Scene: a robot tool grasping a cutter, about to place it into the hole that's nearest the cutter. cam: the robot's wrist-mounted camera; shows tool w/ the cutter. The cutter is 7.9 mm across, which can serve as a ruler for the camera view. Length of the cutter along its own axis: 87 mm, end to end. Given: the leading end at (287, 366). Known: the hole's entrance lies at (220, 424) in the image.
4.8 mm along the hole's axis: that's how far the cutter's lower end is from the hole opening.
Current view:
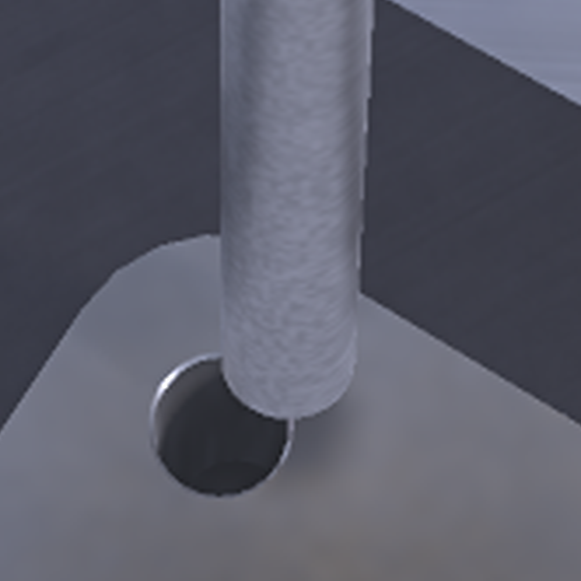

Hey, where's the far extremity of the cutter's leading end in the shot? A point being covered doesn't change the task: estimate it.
(281, 320)
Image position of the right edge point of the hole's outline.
(288, 416)
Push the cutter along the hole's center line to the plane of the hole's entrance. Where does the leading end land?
(289, 391)
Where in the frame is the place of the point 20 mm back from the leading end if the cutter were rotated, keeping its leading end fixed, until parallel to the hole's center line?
(278, 244)
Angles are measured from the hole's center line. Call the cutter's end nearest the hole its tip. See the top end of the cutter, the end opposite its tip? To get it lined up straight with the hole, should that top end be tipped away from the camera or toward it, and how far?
Toward the camera, 15 degrees.
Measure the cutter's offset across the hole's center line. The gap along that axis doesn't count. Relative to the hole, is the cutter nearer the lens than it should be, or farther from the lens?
Farther
